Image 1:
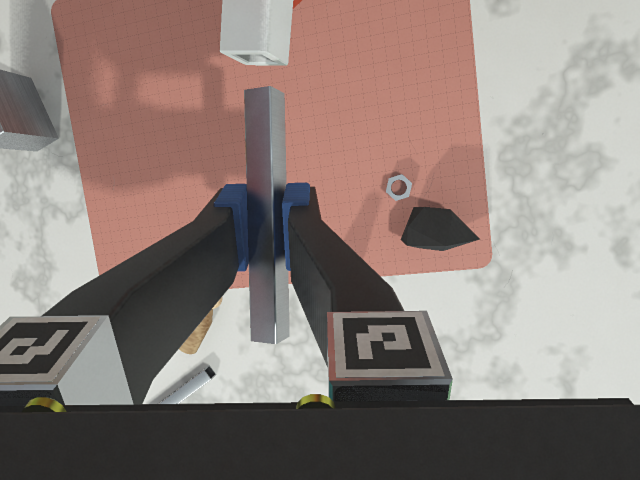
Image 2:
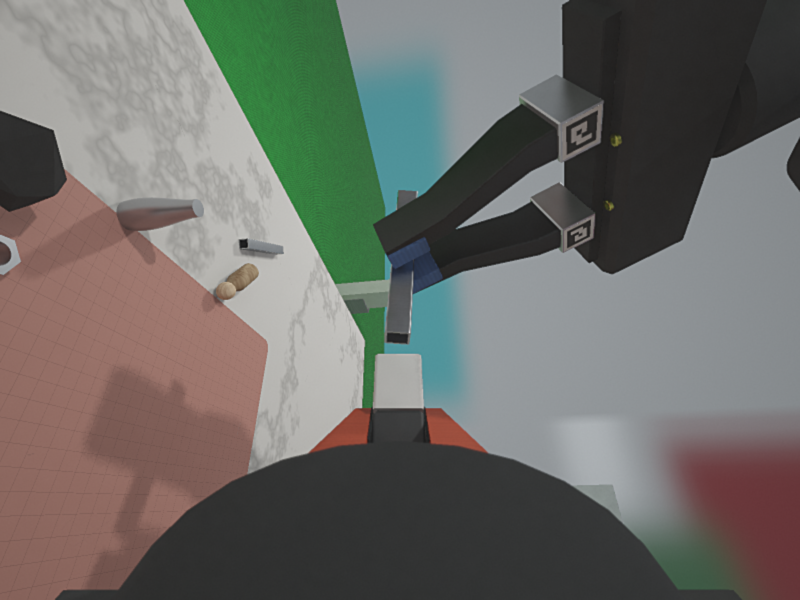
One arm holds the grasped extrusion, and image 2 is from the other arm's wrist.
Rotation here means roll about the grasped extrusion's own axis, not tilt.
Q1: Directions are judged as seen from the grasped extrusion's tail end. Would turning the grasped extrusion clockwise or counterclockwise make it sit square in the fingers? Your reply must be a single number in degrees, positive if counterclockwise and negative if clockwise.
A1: -23

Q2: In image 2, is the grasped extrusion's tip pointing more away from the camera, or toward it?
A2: toward

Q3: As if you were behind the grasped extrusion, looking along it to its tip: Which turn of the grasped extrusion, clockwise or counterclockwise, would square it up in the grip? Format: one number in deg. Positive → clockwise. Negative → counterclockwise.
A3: +23

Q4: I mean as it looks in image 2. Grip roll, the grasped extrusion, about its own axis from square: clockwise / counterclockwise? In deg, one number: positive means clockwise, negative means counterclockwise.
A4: +23
